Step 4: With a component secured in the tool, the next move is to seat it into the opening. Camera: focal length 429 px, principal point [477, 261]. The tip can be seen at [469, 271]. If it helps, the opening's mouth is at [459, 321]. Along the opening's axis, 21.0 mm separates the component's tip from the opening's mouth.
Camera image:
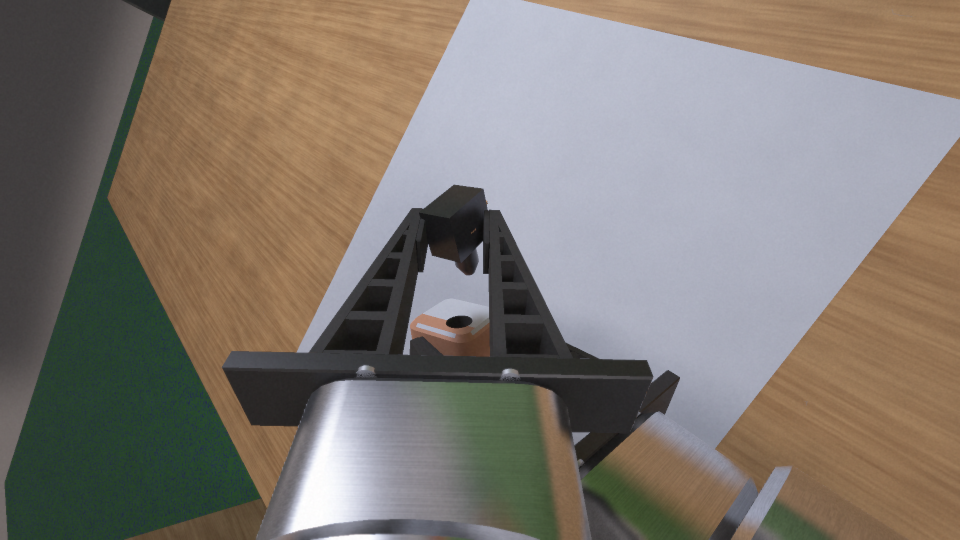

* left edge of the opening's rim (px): [445, 323]
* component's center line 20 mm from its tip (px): [460, 233]
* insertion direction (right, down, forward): [0.08, 0.94, 0.34]
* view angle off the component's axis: 54°
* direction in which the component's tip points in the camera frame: [0.18, 0.80, 0.58]
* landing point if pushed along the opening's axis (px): [473, 315]

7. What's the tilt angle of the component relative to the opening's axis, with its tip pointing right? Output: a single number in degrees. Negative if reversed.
7

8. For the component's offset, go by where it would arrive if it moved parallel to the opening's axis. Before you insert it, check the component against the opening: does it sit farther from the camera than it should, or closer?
Farther

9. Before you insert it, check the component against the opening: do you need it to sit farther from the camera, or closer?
Closer

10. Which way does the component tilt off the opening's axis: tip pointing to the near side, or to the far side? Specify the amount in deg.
15° to the far side
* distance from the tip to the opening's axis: 8.4 mm
